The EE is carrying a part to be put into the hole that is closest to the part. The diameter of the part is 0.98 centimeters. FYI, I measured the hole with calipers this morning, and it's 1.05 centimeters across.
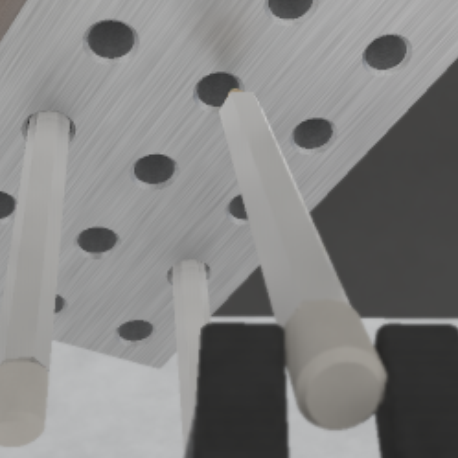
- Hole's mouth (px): (219, 92)
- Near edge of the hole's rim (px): (215, 75)
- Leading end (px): (233, 89)
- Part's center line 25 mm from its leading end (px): (245, 124)
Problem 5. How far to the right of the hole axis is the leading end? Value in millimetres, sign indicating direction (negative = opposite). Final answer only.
4
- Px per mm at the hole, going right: 4.1
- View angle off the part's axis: 17.8°
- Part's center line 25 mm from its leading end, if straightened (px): (247, 162)
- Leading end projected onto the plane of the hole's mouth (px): (231, 80)
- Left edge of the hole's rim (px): (197, 96)
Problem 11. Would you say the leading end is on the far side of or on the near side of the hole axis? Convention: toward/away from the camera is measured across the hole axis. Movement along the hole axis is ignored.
Near side
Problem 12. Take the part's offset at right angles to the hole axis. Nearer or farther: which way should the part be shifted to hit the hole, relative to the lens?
Farther
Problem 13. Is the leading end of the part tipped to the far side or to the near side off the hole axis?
Far side
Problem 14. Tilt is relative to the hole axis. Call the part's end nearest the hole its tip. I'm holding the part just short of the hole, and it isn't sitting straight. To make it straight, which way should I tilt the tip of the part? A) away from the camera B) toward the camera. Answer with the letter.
B
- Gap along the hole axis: 3 mm
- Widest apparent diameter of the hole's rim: 43 px
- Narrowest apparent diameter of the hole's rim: 33 px
